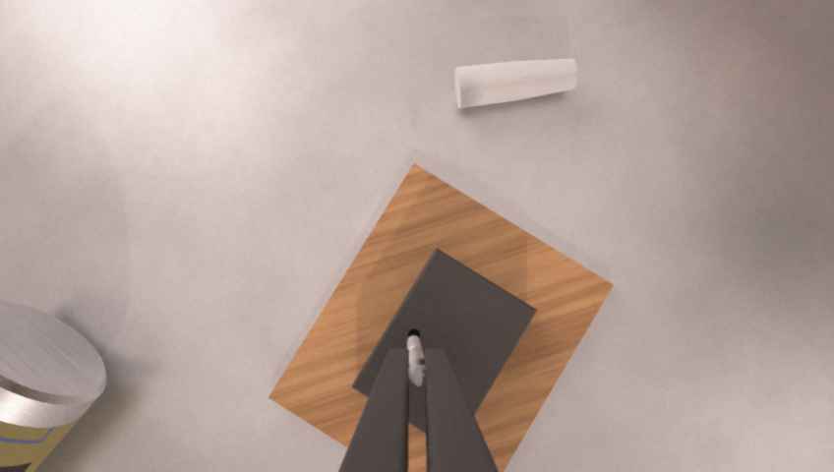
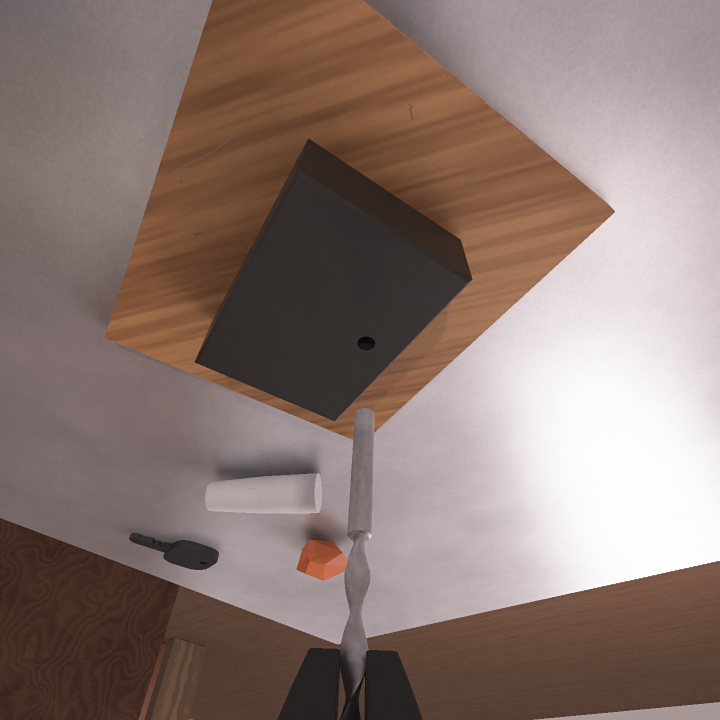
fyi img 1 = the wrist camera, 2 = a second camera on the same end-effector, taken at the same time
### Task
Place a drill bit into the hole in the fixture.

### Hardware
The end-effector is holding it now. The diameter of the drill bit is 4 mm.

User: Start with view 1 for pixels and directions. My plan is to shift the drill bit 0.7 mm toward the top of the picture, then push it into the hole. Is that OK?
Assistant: No. That move goes the wrong way. Swing the drill bit's back end 2 degrees toward the bottom of the picture, pivoting on its leading end. Move the drill bit 0.7 mm toward the bottom of the picture. Then slide it straight in.

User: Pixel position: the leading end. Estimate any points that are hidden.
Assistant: x=413, y=342

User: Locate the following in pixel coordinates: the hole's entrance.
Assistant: x=414, y=334

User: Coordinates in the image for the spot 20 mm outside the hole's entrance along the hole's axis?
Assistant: x=413, y=343

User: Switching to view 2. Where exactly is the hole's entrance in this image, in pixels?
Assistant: x=366, y=343

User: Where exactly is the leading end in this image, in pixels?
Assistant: x=364, y=412

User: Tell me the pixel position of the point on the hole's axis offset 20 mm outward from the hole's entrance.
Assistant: x=364, y=407

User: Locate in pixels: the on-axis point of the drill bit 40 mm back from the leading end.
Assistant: x=354, y=637

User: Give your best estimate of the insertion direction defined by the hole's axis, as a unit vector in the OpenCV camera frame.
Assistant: [0.03, -0.68, 0.73]

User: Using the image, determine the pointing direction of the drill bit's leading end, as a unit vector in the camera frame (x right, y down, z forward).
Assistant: [0.04, -0.70, 0.71]

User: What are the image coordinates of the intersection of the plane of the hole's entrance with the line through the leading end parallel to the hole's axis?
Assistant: x=366, y=345

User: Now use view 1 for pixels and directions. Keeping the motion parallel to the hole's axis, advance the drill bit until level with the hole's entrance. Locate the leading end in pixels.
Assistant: x=413, y=332
